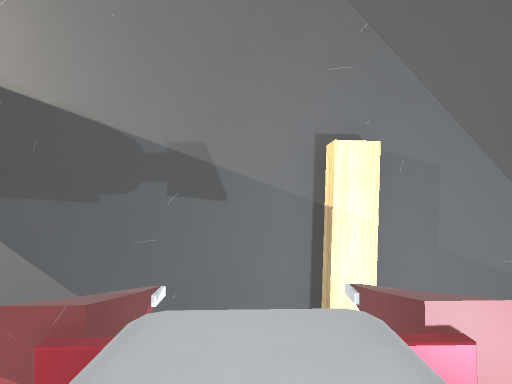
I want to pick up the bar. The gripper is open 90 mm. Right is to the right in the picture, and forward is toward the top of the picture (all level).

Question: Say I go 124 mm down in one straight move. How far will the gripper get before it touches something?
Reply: All the way
